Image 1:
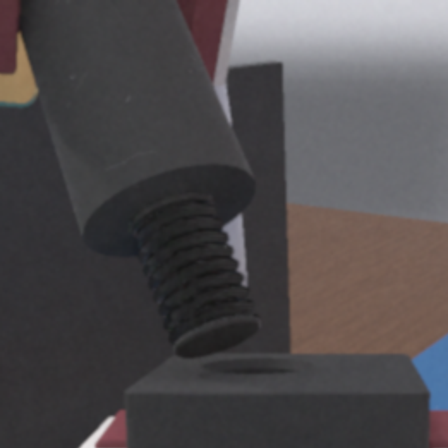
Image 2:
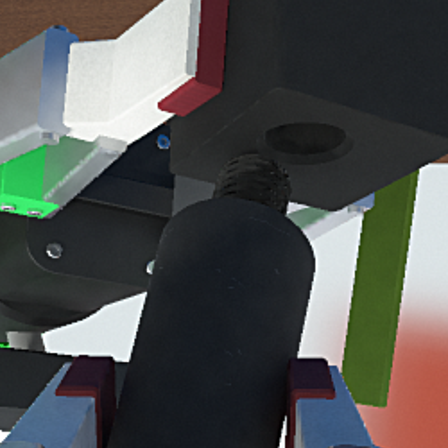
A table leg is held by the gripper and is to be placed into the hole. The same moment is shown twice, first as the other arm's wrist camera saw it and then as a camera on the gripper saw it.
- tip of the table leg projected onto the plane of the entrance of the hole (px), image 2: [255, 157]
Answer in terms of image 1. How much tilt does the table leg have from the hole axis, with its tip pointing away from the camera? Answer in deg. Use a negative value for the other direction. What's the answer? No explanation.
-23
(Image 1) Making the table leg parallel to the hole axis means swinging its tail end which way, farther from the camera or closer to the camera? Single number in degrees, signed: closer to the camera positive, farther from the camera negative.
+23
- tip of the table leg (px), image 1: [218, 340]
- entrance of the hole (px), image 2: [304, 144]
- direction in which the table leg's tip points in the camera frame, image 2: [0.15, -0.75, 0.64]
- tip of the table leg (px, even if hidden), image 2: [254, 182]
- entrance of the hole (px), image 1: [257, 365]
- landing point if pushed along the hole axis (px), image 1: [219, 374]
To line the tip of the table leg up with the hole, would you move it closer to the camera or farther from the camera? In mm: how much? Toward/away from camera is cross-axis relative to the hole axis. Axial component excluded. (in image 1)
9.9 mm farther
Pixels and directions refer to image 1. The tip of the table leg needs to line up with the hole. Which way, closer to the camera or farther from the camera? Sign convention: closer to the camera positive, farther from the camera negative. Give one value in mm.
-9.9
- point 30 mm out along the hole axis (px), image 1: [255, 194]
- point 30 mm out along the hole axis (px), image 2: [305, 284]
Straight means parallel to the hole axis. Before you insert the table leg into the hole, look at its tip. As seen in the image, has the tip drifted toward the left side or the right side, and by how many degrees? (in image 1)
The right side, 19 degrees
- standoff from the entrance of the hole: 5.7 mm
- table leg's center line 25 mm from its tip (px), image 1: [169, 208]
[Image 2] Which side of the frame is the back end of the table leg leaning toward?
Left
